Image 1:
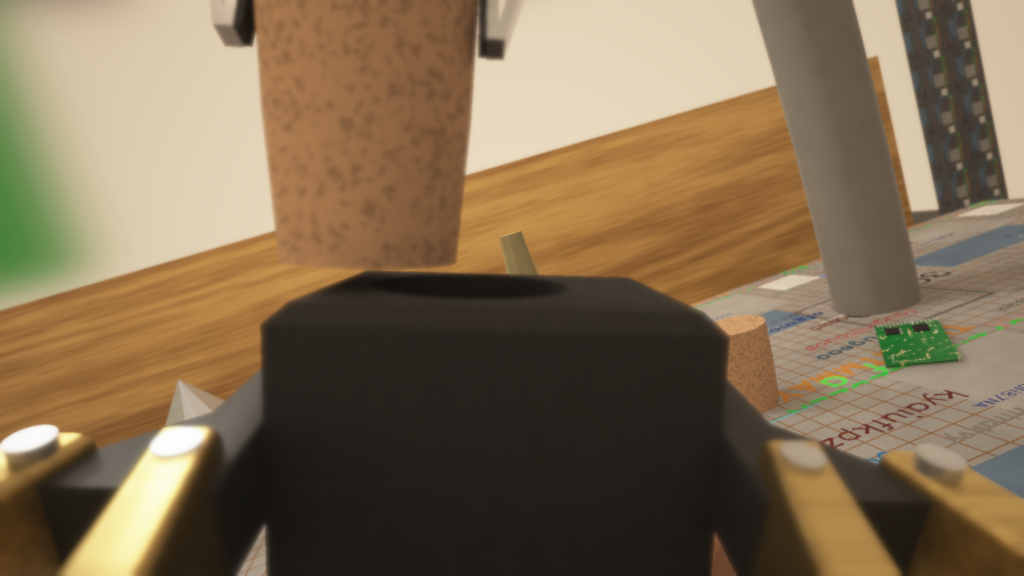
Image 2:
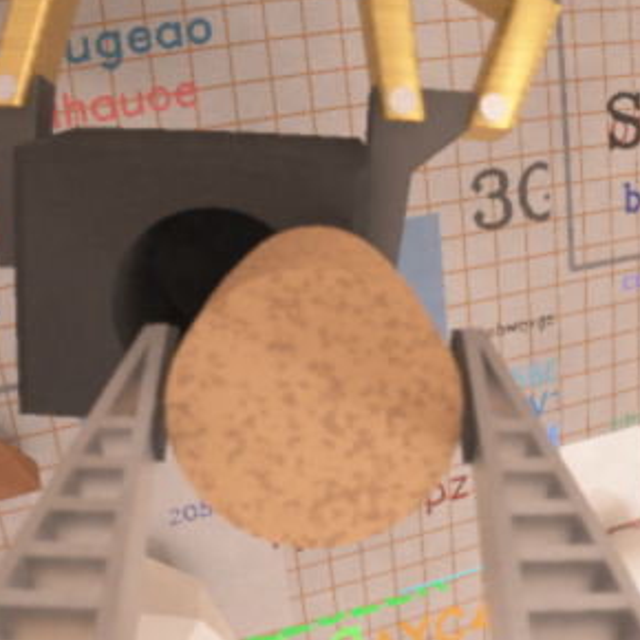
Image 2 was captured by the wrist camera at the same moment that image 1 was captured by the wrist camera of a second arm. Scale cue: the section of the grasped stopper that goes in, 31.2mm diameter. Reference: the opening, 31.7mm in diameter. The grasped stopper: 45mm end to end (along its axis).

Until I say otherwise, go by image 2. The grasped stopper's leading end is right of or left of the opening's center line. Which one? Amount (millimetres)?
16.2 mm right
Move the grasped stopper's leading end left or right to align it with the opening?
Left
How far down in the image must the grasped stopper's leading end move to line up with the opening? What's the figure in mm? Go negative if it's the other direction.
-0.5
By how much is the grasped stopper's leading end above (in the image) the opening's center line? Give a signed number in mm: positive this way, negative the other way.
-0.5
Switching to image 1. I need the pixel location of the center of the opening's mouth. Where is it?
(471, 284)
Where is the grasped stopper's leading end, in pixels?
(370, 260)
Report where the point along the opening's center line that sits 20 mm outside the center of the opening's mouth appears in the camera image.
(474, 159)
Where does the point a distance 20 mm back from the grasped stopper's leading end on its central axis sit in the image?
(371, 133)
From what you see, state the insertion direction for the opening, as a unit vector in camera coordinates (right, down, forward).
[-0.03, 0.99, 0.12]
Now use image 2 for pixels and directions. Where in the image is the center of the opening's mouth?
(211, 307)
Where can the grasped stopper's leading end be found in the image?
(314, 314)
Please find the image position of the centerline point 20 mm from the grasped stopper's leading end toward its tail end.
(314, 351)
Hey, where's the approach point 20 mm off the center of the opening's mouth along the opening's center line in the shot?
(196, 342)
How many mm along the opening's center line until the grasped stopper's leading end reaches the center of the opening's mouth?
3.4 mm
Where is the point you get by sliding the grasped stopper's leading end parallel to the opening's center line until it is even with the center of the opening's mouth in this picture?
(315, 309)
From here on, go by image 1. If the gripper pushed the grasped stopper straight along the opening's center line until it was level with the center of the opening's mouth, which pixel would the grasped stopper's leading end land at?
(370, 282)
